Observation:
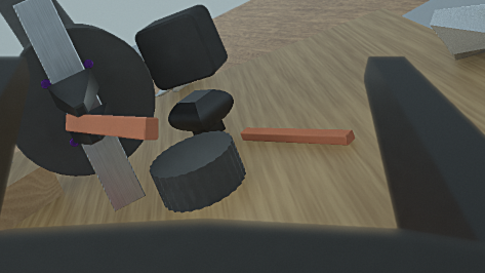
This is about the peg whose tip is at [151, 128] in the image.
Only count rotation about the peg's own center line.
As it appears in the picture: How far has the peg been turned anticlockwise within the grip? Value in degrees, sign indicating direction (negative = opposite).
-29.1
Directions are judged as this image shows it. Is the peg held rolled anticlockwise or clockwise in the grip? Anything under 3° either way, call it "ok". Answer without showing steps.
Clockwise
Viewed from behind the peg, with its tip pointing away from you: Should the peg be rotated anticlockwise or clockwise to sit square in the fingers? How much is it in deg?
Clockwise, 29.1°
